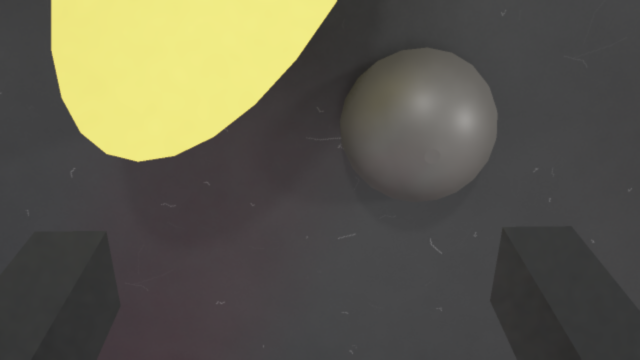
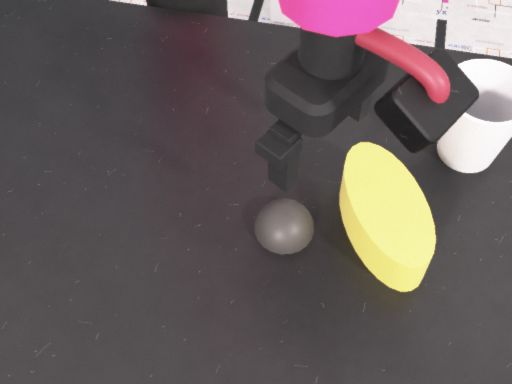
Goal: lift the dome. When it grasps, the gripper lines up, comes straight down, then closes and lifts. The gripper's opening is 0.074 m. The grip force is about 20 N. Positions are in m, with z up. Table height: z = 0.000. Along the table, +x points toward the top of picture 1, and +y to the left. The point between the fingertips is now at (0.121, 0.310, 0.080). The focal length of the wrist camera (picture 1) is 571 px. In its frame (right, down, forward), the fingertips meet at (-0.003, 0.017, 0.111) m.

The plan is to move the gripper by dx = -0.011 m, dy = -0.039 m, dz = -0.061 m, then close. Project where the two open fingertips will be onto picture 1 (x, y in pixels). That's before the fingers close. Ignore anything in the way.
(313, 177) and (559, 175)

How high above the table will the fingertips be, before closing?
0.020 m

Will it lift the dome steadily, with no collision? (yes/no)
no
